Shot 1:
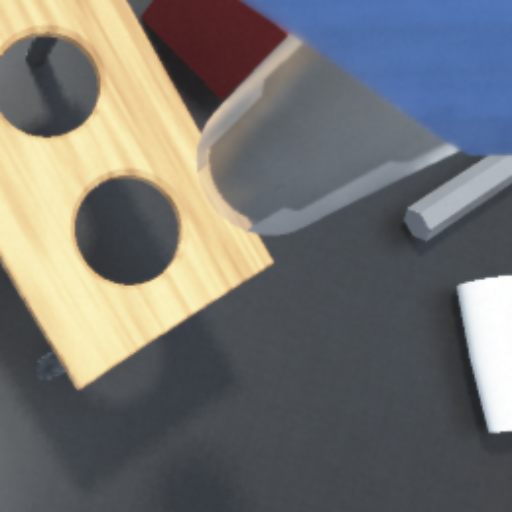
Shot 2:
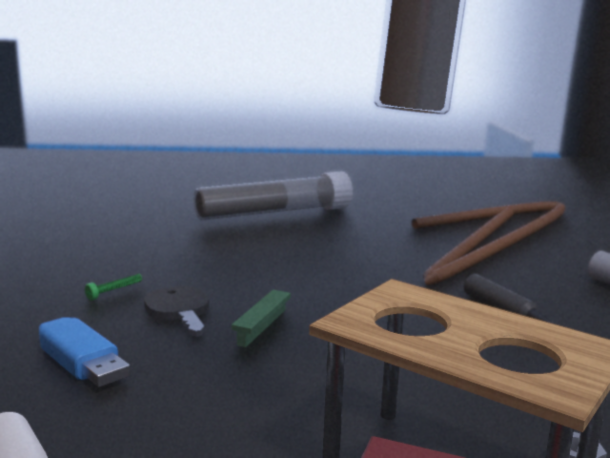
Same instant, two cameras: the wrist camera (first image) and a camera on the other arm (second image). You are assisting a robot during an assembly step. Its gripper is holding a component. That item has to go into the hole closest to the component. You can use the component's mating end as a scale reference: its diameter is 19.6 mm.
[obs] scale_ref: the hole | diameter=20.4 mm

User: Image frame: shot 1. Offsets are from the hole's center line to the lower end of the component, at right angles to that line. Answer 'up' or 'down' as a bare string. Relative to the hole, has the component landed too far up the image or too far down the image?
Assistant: down

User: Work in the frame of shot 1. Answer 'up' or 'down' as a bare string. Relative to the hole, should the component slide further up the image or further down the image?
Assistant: up

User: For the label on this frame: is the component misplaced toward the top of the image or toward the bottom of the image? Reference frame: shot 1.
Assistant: Bottom

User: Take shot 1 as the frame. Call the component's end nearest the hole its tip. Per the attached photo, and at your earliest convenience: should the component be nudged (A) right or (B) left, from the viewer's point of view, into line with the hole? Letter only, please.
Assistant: B

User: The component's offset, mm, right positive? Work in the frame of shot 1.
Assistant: 3.3 mm

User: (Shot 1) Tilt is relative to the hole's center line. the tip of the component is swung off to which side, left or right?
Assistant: right

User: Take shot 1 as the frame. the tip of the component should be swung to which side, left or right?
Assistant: left

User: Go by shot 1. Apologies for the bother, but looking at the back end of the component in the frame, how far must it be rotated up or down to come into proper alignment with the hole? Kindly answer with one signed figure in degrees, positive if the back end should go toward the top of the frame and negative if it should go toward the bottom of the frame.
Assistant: +2.7°

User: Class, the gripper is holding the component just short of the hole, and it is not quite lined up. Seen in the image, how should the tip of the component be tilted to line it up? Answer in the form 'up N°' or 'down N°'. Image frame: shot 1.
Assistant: down 2.7°
